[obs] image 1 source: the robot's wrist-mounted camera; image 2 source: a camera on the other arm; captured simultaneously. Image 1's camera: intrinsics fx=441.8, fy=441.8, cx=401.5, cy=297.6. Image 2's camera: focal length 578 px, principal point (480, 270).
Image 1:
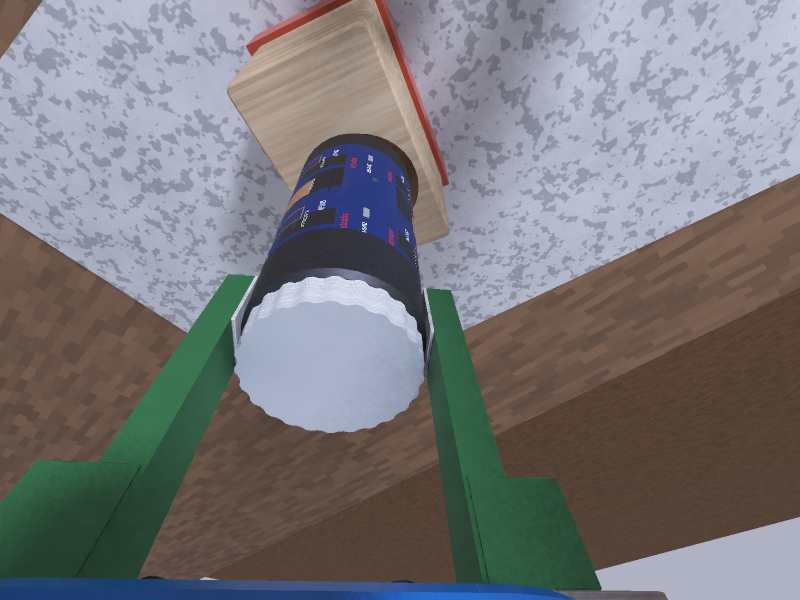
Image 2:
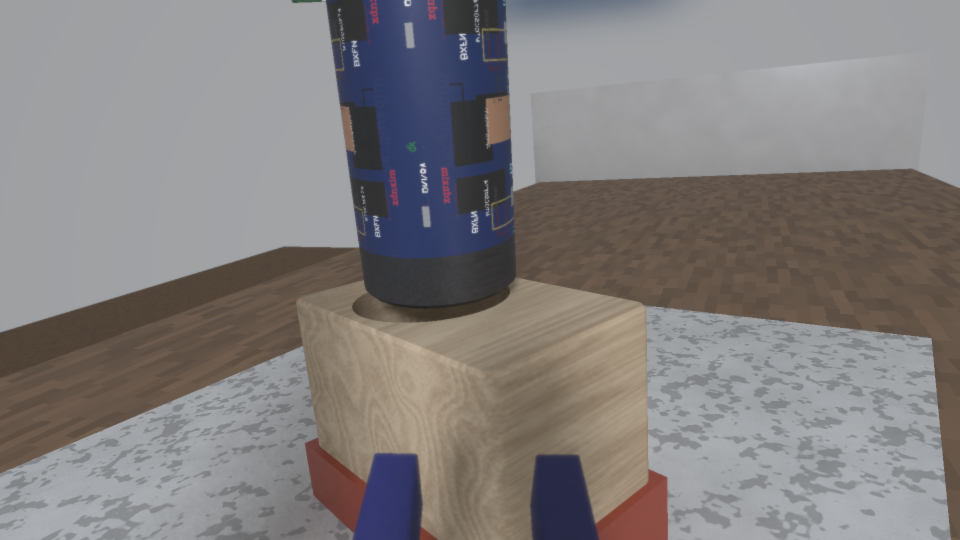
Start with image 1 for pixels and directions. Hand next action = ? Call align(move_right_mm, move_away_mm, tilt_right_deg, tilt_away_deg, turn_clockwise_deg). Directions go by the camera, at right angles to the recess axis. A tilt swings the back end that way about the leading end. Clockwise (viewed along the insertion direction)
align(4.3, 4.3, 0, 6, 0)
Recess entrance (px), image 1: (363, 188)
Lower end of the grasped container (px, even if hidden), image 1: (356, 187)
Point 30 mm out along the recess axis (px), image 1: (360, 215)
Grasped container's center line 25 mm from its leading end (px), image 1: (353, 205)
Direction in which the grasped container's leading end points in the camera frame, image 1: [-0.03, -0.60, 0.80]
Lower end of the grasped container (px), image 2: (441, 280)
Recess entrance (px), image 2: (431, 296)
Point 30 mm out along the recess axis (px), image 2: (424, 226)
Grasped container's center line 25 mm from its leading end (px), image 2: (436, 221)
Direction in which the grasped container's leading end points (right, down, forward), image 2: [0.06, 0.94, 0.34]
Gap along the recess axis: 7.5 mm
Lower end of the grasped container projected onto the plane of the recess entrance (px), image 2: (443, 297)
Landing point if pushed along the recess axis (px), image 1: (356, 180)

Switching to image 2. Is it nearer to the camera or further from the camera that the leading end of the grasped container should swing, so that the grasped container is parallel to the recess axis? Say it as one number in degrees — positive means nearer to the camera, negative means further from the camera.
+6

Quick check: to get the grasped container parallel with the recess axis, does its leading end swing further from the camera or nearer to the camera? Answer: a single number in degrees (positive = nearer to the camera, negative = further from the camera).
+6
